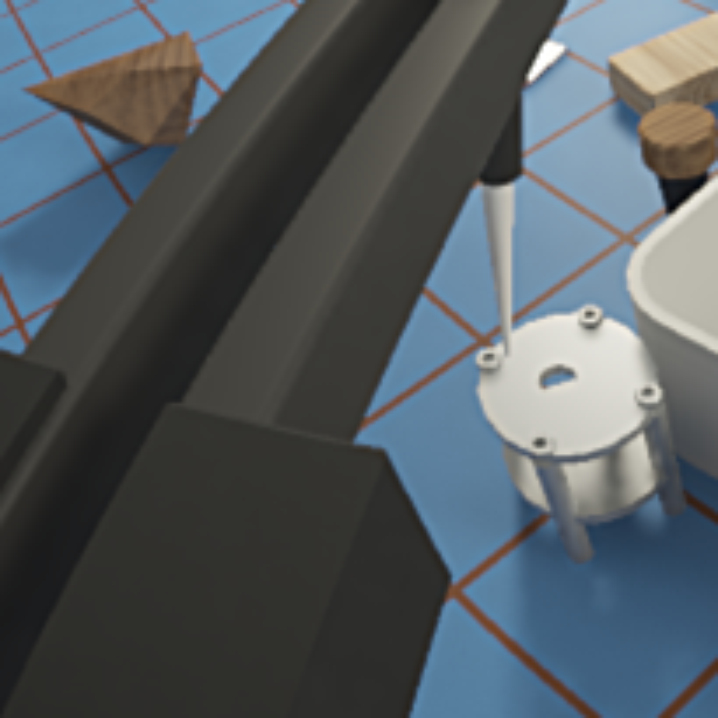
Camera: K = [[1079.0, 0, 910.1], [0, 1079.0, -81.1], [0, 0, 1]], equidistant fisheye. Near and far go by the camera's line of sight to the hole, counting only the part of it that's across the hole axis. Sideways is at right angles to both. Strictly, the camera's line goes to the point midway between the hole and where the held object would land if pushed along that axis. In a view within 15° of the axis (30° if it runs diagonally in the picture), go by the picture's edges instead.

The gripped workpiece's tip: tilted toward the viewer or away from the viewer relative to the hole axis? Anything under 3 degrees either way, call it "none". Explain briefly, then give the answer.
If it were straight, the gripped workpiece would be seen about 43° from end-on
It's seen about 50° from end-on
Its upper end leans 50 - 43 = 7° away from the viewer, so its tip points toward the viewer
Answer: toward
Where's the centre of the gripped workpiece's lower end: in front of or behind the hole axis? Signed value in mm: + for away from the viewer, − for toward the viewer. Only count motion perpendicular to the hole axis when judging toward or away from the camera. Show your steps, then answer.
Tip at [507, 354], hole at [557, 379]
Gap along the axis ≈ 13.0 mm
Pushed straight in, it lands at [523, 402]
Its miss has a component of 13.2 px toward the viewer
Scale that way ≈ 4.2 px/mm
Offset = 13.2 / 4.2 = 3.1 mm
Answer: -3.1
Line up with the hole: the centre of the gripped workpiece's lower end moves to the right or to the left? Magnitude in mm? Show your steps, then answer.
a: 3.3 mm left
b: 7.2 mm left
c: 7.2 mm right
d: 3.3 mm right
Tip at [507, 354], hole at [557, 379]
Gap along the axis ≈ 13.0 mm
Pushed straight in, it lands at [523, 402]
Its miss has a component of 39.5 px to the left
Scale that way ≈ 5.47 px/mm
Offset = 39.5 / 5.47 = 7.2 mm
Answer: c
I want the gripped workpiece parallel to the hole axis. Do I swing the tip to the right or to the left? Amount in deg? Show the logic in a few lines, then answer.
Tip at [507, 354]
30 mm back along its center line: [497, 206]
If it were straight, that would be at [468, 224]
The difference has a component of 32.5 px to the right
At about 6.35 px/mm, that's 32.5 / 6.35 = 5.1 mm
Its upper end leans asin(5.1 / 30) = 10° that way, so its tip points to the left
Answer: right, 10 degrees
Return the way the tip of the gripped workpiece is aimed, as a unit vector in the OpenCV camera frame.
[-0.13, 0.95, 0.27]
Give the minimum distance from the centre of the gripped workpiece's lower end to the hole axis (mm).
7.9 mm
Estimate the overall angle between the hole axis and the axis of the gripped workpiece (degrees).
12 degrees
